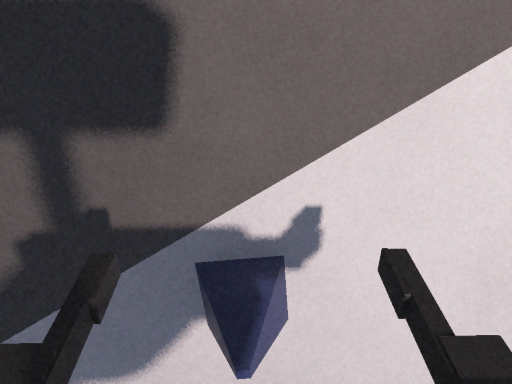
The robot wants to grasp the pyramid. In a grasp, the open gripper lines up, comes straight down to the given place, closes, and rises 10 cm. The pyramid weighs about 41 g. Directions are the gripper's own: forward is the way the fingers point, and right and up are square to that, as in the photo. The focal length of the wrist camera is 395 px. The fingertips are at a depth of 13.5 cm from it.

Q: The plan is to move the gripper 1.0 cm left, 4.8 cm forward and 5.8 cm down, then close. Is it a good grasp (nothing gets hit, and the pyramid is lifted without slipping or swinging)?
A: Yes.

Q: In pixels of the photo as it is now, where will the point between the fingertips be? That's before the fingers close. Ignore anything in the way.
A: [231, 288]
